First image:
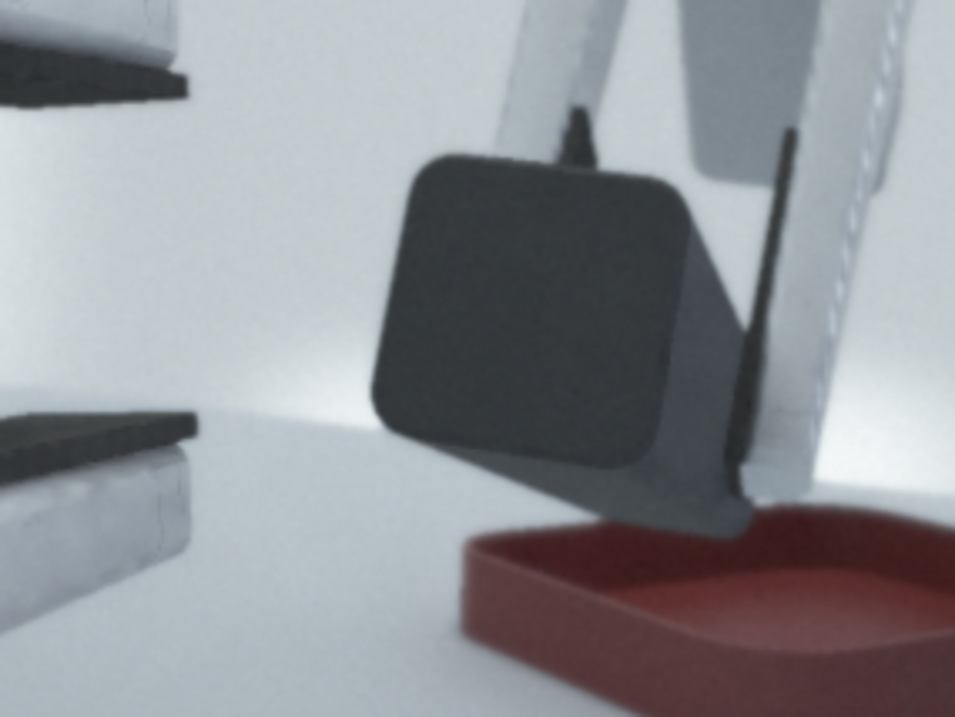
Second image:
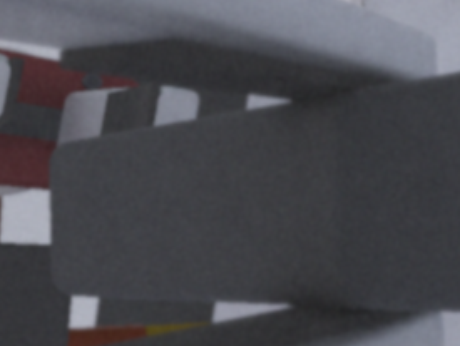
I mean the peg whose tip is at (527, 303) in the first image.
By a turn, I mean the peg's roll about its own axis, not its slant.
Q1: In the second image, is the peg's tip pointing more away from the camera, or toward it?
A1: away

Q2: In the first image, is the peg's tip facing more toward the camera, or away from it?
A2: toward
